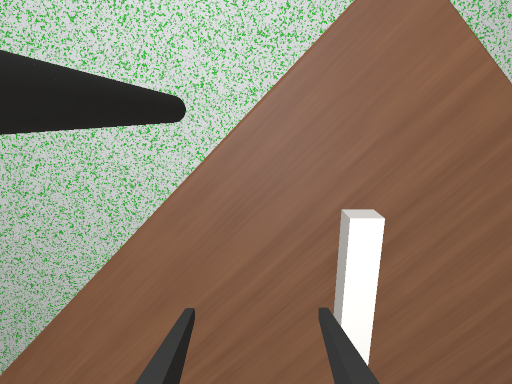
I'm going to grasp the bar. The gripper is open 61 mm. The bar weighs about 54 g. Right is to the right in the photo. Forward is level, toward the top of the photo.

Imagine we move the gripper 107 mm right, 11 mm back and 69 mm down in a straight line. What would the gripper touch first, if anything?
The bar
